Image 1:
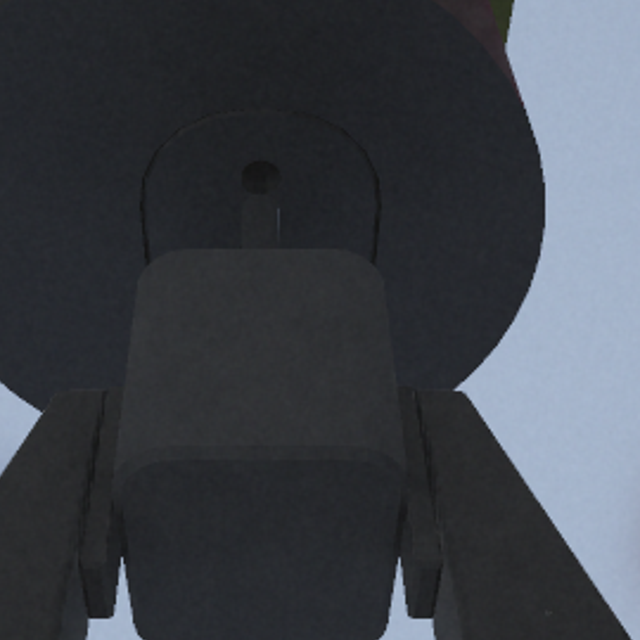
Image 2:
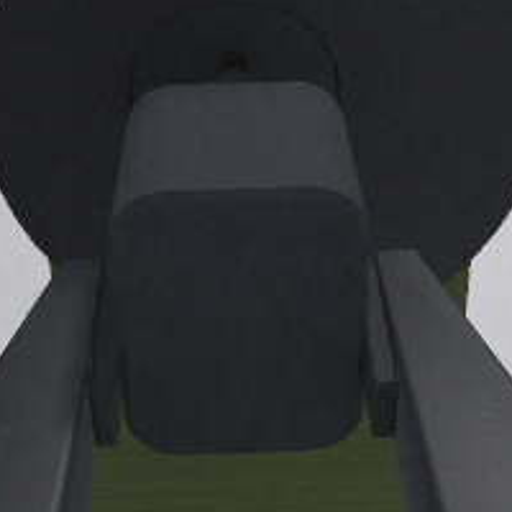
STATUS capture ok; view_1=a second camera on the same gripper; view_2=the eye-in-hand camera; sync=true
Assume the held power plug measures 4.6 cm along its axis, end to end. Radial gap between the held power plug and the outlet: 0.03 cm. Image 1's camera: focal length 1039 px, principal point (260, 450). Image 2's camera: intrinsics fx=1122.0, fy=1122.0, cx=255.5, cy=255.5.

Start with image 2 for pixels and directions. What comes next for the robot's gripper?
It's lined up and straight, so push it straight in.
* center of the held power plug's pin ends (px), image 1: (260, 272)
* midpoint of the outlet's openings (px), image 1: (260, 242)
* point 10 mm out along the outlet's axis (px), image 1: (260, 292)
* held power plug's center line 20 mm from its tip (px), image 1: (260, 383)
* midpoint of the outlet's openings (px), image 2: (235, 129)
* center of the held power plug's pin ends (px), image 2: (236, 147)
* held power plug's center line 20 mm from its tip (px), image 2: (238, 216)
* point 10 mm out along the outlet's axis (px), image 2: (236, 160)
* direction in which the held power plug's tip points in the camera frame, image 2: [-0.03, -0.51, 0.86]
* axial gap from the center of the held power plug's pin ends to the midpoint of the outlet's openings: 6.0 mm
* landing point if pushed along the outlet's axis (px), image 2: (235, 129)
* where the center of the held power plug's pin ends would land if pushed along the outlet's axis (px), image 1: (260, 242)
